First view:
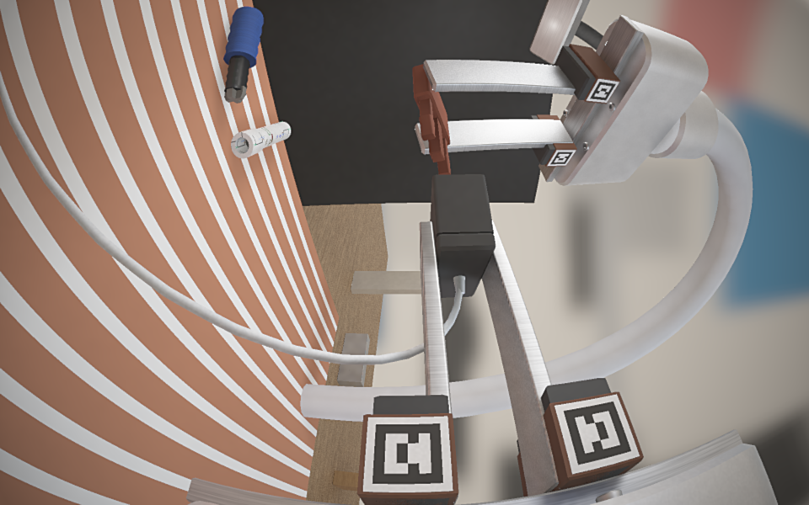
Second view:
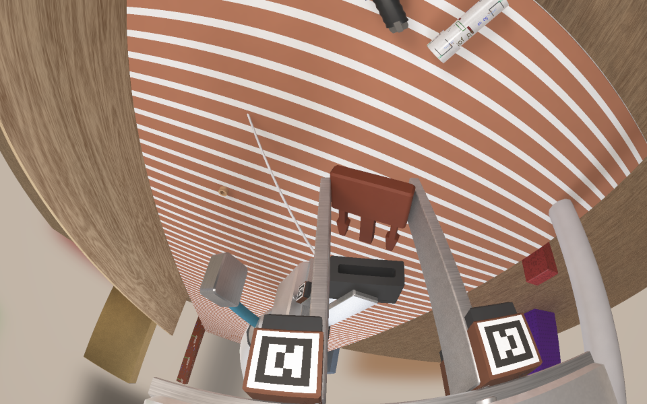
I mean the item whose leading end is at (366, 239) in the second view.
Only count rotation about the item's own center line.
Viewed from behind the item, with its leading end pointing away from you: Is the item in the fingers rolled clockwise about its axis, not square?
yes

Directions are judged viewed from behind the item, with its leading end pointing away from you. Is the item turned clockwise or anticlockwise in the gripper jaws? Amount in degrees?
23.5 degrees clockwise

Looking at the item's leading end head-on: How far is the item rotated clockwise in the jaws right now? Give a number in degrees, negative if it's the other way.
-23.5

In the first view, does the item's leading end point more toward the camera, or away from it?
toward
